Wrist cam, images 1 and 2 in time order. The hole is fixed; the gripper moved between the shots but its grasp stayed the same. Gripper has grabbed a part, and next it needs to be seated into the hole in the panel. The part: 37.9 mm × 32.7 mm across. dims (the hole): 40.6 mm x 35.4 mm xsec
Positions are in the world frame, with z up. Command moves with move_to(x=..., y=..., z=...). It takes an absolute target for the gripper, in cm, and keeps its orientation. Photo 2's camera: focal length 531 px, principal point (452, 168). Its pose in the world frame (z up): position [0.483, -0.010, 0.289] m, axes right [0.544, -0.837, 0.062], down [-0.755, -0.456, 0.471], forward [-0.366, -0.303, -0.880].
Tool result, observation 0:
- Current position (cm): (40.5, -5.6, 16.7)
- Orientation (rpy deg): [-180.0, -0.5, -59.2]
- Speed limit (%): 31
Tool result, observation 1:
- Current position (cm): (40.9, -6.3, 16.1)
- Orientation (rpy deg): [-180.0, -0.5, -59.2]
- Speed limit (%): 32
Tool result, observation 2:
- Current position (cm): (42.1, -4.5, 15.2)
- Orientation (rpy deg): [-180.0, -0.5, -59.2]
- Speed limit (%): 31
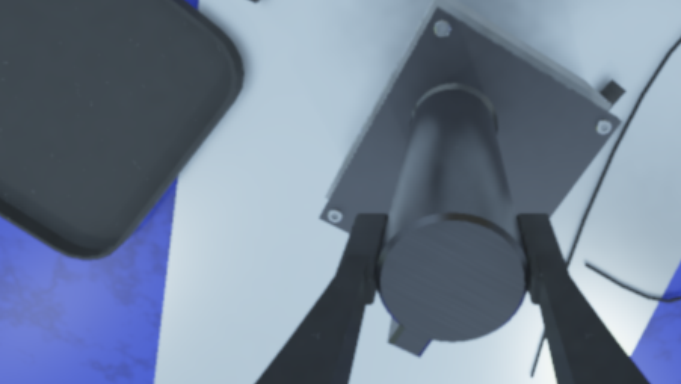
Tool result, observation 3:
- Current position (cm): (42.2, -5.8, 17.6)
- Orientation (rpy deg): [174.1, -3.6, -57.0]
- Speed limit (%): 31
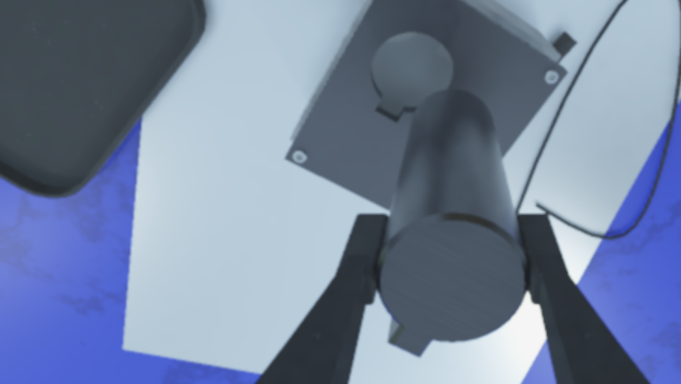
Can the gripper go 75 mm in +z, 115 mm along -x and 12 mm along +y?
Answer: move_to(x=30.7, y=-4.6, z=25.1)
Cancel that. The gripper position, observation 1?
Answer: (40.9, -6.3, 16.1)
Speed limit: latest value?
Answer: 31%
